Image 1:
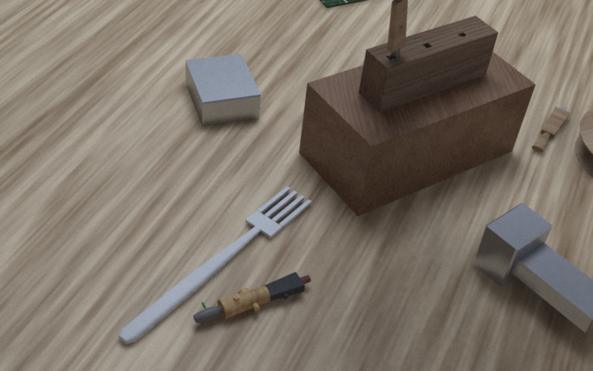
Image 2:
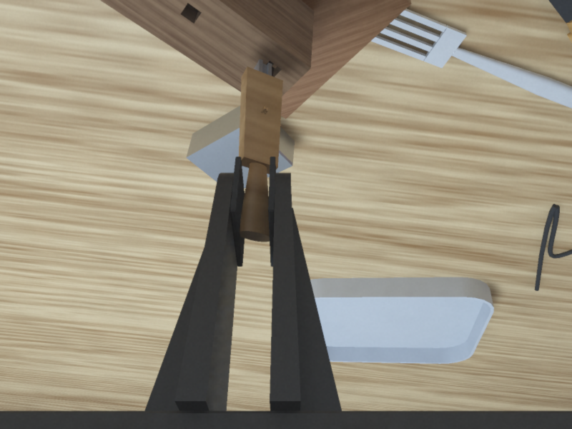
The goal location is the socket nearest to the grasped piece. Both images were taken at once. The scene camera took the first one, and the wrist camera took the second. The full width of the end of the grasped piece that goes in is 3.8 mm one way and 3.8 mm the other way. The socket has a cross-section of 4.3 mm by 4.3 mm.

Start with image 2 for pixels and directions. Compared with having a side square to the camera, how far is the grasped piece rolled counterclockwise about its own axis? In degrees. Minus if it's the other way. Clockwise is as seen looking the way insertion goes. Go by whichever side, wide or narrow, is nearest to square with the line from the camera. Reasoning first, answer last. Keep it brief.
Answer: Across its tip, its midline runs from [256, 63] to [269, 68]
Square to the camera, that would run from [256, 65] to [269, 66]
So it's rolled about 22° clockwise
Final answer: -22
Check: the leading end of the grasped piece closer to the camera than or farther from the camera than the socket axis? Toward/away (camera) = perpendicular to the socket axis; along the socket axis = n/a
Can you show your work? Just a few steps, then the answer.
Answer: Image 2: tip at [262, 65], socket at [271, 69]
Image 1: tip at [395, 54], socket at [391, 57]
Let g be the gap along the axis, d the offset away from image 2's camera, and s the offset to the right in image 2
s ≈ -2.5 mm
In image 2 it looks -0.7 mm out along the axis: 0.59 g + 0.81 d + 0.01 s = -0.7
In image 1 it looks 1.9 mm out along the axis: 0.83 g + 0.16 d - 0.53 s = 1.9
Solving: g = 1.0 mm, d = -1.6 mm
Final answer: Closer
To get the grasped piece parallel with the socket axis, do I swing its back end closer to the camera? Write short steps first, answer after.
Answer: If it were straight, the grasped piece would be seen about 36° from end-on
It's seen about 41° from end-on
Its back end leans 41 - 36 = 5° farther from the camera, so its tip points closer to the camera
Final answer: Yes
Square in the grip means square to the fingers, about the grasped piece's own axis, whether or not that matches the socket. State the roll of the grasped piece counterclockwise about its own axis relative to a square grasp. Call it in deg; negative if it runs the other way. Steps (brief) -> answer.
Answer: Across its tip, its midline runs from [256, 63] to [269, 68]
Square in the fingers, that would run from [256, 65] to [269, 66]
So it's rolled about 27° clockwise
Final answer: -27
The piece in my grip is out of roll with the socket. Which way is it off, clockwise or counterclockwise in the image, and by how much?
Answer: Counterclockwise, by 11°.
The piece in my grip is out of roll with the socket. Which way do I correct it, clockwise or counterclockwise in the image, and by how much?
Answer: Clockwise, by 11°.
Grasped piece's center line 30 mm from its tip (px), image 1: [399, 7]
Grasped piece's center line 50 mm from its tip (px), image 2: [255, 218]
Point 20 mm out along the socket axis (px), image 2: [264, 117]
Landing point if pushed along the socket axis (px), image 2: [263, 63]
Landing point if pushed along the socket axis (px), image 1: [395, 56]
